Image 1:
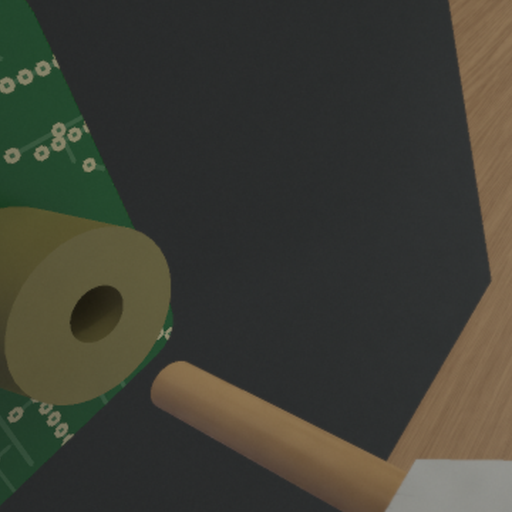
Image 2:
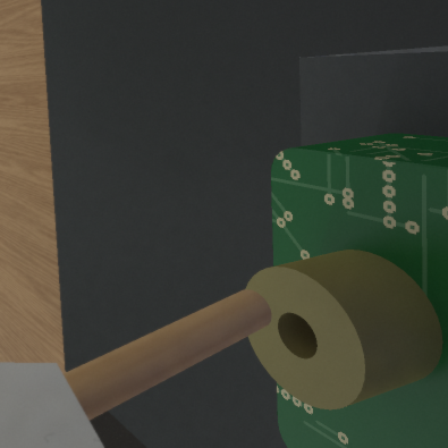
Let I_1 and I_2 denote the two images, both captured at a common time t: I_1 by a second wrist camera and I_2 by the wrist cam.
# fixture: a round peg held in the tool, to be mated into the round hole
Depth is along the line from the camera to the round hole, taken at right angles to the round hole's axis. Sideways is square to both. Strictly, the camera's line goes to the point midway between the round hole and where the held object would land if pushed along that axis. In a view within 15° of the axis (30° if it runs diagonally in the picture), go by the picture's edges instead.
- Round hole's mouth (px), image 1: (97, 313)
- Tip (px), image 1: (173, 384)
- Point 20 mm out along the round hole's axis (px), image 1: (267, 360)
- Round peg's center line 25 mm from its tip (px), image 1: (372, 490)
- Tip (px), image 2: (253, 308)
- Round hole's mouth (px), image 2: (296, 335)
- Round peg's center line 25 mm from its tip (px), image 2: (91, 389)
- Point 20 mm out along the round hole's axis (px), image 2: (164, 374)
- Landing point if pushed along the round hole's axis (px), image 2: (305, 294)
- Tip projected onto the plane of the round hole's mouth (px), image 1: (109, 365)
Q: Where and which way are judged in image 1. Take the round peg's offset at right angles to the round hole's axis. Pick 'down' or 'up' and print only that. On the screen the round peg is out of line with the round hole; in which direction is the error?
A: down
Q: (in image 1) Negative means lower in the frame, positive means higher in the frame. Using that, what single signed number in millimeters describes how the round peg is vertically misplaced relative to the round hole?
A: -4.0 mm
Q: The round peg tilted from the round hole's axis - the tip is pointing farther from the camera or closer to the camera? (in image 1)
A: Farther
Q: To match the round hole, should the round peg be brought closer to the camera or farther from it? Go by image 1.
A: Closer
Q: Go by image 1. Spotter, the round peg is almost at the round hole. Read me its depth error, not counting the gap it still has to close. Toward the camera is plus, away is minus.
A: -4.2 mm
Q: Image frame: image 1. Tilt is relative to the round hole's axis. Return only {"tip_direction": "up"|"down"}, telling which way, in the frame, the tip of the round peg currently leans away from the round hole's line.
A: {"tip_direction": "up"}
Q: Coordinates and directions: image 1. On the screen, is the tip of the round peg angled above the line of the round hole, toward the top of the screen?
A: Yes
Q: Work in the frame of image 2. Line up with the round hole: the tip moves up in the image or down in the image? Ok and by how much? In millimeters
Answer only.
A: Down, 4.0 mm
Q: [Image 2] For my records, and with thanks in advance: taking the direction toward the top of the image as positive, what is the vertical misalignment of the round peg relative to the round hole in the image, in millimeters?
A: +4.0 mm
